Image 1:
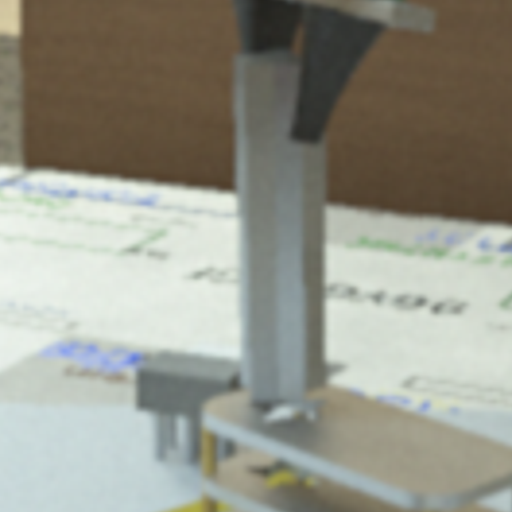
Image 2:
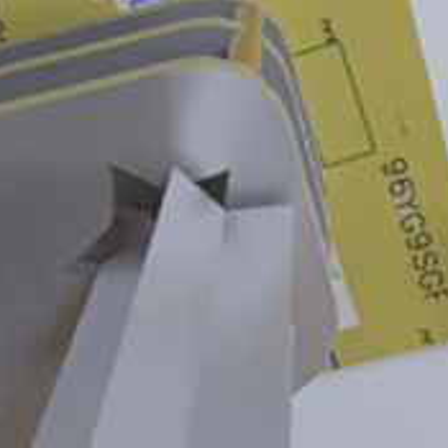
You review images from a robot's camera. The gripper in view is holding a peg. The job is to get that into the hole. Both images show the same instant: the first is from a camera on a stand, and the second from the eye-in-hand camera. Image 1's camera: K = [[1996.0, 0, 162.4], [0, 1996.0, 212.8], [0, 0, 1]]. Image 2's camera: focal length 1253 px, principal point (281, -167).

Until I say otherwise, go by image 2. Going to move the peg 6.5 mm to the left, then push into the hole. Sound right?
Not yet. Roll the peg 15 degrees anticlockwise, as seen from its rear end. Then make that move, and slide it straight in.
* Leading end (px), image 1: (281, 390)
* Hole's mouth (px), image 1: (288, 406)
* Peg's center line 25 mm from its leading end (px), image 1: (281, 317)
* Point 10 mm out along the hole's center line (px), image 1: (288, 377)
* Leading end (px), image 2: (207, 264)
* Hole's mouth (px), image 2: (164, 246)
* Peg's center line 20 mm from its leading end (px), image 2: (195, 331)
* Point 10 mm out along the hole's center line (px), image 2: (157, 278)
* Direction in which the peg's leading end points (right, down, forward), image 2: [0.02, -0.07, 1.00]
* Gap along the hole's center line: 3.5 mm
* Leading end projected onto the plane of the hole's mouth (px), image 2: (208, 254)
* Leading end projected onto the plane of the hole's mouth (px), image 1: (281, 400)
